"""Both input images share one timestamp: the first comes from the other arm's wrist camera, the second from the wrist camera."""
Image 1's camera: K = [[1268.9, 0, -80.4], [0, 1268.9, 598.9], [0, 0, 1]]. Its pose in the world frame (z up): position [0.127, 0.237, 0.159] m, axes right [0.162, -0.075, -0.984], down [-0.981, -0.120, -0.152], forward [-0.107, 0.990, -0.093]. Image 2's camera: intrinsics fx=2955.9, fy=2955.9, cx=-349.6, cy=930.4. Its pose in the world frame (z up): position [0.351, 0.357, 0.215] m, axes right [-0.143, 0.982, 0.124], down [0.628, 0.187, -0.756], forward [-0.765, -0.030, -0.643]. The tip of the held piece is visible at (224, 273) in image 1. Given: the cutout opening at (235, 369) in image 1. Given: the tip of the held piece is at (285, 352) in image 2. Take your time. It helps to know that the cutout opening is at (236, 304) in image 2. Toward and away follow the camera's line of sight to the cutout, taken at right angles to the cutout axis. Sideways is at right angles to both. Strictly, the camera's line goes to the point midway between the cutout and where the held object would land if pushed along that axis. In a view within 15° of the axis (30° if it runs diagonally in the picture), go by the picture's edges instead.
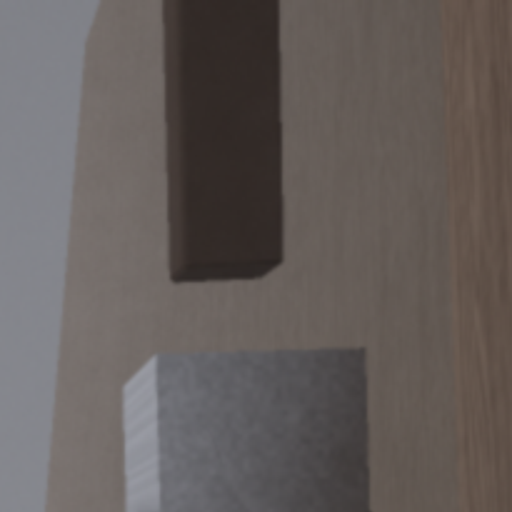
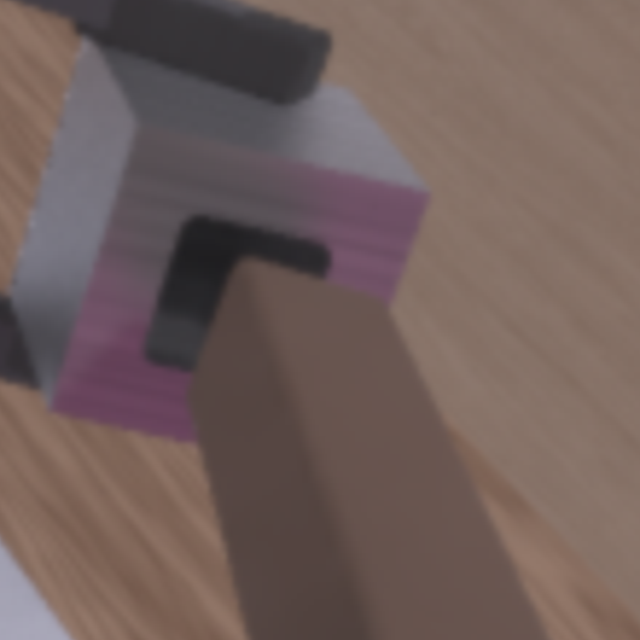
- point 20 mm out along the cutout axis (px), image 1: (230, 198)
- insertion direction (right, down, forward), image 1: [0.03, 1.00, 0.01]
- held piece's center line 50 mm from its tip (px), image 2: (379, 610)
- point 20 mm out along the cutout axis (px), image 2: (284, 394)
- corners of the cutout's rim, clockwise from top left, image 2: (185, 211), (337, 246), (285, 394), (137, 361)
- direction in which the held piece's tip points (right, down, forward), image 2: [0.08, -0.47, 0.88]
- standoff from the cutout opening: 1.2 cm
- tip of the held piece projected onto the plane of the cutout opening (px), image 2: (257, 302)
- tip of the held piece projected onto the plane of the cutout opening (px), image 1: (227, 371)

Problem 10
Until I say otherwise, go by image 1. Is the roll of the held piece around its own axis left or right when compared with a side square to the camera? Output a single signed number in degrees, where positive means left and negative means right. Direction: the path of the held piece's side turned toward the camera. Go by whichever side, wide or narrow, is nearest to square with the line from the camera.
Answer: -11

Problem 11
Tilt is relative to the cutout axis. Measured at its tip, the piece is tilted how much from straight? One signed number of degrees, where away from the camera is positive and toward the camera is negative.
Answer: +5°

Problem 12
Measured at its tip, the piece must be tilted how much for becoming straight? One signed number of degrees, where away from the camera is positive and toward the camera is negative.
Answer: -5°

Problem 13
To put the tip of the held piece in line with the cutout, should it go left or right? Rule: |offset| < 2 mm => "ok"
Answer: ok

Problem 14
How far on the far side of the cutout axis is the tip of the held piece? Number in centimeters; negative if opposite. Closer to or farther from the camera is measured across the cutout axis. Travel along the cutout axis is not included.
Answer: 0.1
